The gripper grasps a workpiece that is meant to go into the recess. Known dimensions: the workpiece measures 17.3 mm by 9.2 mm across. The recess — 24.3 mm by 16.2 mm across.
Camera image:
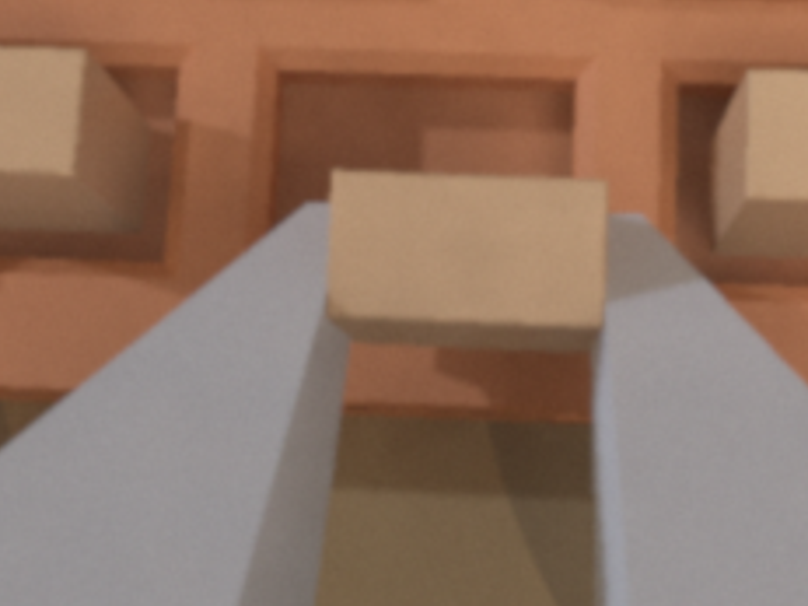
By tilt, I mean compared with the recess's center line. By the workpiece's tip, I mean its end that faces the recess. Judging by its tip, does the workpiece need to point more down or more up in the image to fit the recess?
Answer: down
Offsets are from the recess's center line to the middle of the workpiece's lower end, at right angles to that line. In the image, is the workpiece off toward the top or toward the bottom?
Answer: Bottom
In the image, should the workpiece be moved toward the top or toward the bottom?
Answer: Top
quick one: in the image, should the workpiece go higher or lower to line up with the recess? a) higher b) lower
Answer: a
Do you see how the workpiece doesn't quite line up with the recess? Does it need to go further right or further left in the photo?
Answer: It needs to go further left.
